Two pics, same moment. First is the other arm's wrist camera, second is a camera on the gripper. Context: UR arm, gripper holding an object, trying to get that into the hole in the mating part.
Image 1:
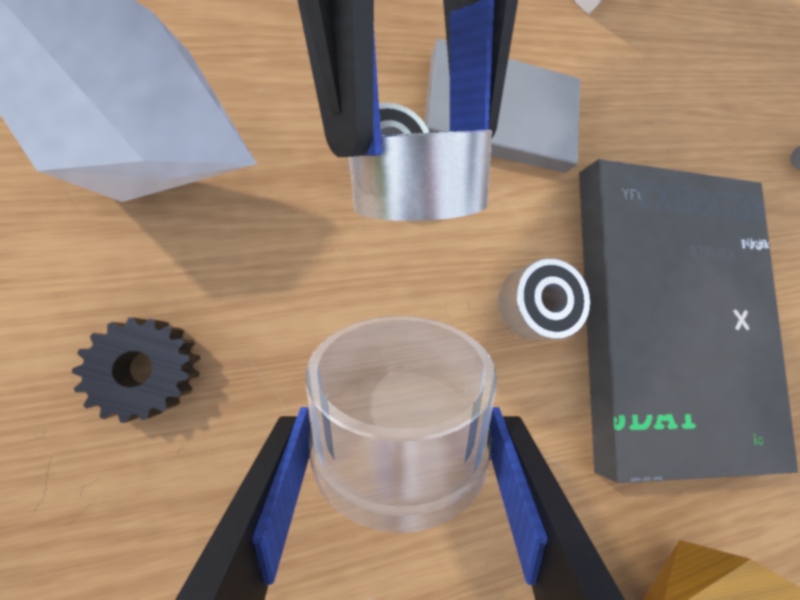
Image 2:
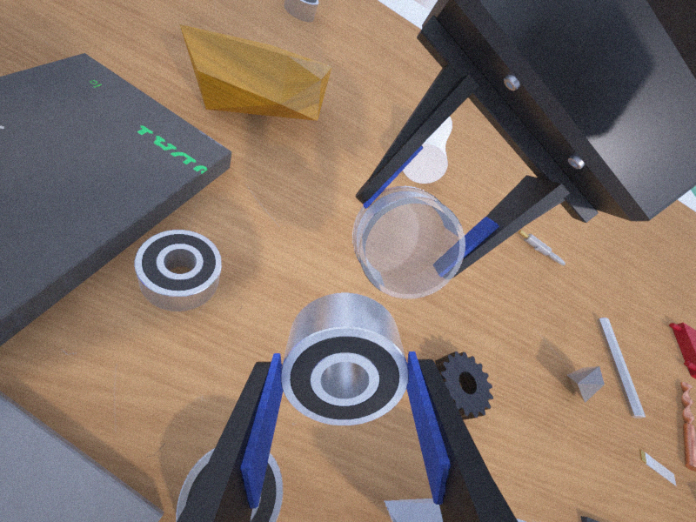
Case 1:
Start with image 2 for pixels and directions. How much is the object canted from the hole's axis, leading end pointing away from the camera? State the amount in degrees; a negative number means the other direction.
-5

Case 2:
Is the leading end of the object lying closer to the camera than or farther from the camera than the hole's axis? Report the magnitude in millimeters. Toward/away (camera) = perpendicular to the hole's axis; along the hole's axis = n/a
farther, 12.8 mm

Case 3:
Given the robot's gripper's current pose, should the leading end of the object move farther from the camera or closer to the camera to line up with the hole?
closer
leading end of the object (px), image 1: (420, 205)
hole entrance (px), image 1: (401, 363)
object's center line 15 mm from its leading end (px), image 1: (418, 141)
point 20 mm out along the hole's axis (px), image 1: (402, 275)
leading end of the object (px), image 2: (344, 340)
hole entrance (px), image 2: (412, 250)
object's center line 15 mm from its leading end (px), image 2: (344, 376)
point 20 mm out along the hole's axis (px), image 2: (426, 270)
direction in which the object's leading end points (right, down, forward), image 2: [-0.02, -0.40, 0.92]
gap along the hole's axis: 24.6 mm
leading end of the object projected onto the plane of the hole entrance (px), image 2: (343, 304)
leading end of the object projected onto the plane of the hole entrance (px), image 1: (416, 291)

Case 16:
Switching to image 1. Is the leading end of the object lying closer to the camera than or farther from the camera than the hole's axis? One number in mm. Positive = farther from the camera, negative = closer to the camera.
32.7

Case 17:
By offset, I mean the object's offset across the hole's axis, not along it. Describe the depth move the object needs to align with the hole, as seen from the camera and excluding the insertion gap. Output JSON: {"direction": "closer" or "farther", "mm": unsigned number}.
{"direction": "closer", "mm": 32.7}
